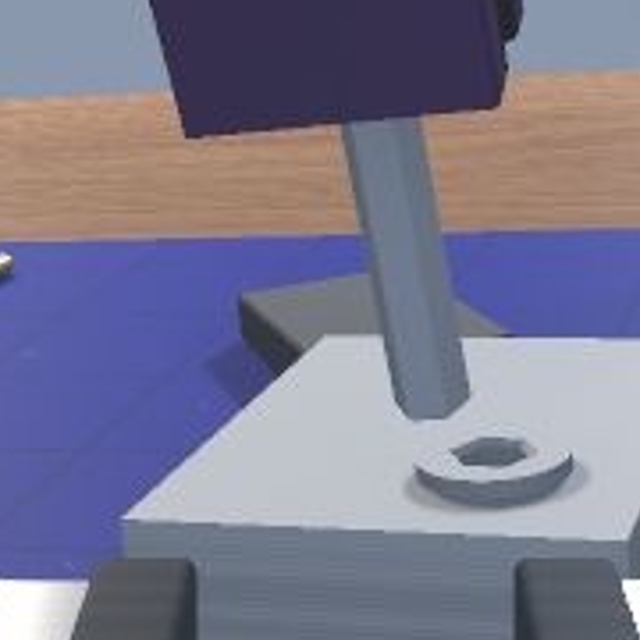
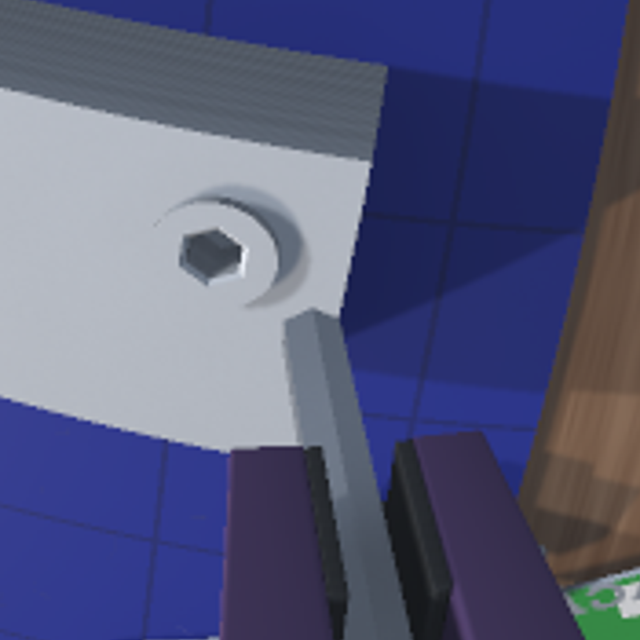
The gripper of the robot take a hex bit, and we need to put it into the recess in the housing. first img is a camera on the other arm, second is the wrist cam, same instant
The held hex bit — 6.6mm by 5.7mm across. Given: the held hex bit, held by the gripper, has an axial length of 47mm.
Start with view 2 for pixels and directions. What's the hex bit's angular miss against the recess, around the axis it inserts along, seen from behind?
7 degrees counterclockwise

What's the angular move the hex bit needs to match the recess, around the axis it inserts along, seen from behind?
7 degrees clockwise

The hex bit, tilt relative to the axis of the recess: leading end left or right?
left

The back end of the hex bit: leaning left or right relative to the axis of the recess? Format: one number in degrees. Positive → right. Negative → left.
14

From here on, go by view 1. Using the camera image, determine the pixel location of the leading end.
(433, 403)

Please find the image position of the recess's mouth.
(493, 452)

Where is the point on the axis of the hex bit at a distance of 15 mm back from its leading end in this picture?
(403, 246)

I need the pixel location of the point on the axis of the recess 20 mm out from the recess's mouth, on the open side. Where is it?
(475, 237)

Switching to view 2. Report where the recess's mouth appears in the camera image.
(213, 257)

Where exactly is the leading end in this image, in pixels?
(310, 329)

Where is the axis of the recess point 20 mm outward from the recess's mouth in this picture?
(171, 356)

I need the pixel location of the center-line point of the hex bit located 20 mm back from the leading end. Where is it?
(333, 453)

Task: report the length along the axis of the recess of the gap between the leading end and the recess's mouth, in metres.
0.0087

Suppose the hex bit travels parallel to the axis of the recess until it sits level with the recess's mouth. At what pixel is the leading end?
(320, 287)

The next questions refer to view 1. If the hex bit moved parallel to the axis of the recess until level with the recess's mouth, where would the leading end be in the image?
(442, 502)

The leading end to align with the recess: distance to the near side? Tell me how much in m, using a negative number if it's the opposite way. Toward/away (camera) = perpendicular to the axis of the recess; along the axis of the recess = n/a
-0.0113

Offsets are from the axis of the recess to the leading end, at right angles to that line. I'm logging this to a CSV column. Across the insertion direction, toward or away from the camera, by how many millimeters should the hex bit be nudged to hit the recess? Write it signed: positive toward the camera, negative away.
-11.3
